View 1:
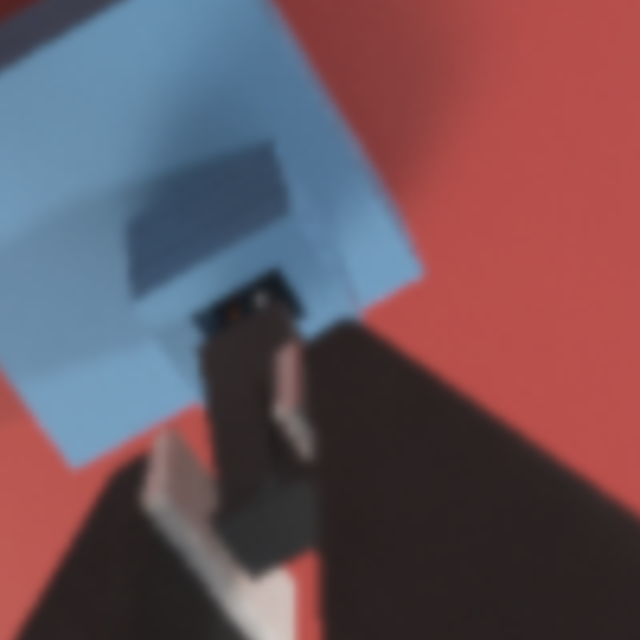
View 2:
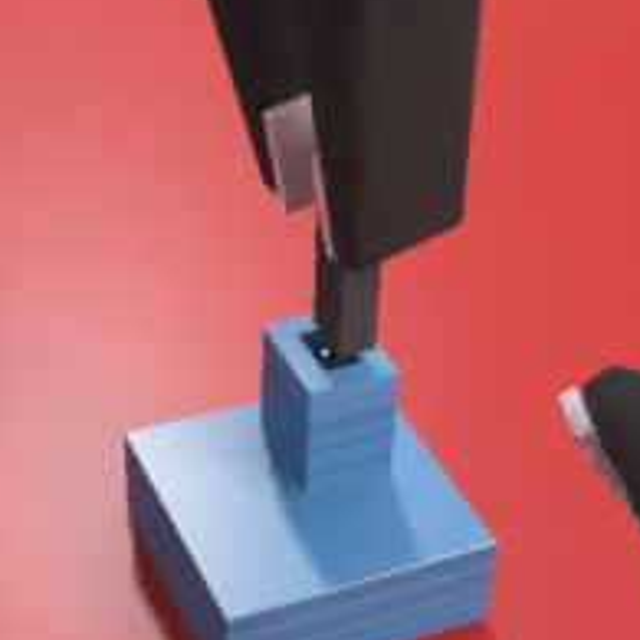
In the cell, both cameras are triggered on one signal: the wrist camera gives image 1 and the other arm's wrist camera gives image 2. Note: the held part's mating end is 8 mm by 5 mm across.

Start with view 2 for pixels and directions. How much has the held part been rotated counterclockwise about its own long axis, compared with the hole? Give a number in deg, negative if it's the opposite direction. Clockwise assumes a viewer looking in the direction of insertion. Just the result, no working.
-0.3
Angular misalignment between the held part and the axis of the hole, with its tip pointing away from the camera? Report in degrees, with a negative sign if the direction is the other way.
0.3
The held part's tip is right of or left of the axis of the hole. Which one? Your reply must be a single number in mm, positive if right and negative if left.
2
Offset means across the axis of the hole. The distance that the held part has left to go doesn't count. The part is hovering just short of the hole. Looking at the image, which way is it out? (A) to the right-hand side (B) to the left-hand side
A
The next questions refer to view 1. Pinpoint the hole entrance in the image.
(249, 315)
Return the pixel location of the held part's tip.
(253, 344)
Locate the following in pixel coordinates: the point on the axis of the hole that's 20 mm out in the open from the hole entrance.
(274, 433)
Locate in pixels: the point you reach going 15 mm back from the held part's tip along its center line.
(270, 433)
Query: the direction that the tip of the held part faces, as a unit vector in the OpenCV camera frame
[-0.09, -0.41, 0.91]
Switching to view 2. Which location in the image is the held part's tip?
(343, 337)
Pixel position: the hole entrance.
(329, 348)
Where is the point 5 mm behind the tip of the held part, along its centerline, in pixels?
(345, 304)
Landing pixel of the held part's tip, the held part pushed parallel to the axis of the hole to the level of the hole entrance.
(343, 348)
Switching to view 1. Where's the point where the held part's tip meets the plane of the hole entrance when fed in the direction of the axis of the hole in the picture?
(251, 334)
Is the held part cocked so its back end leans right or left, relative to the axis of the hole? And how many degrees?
0.3° left
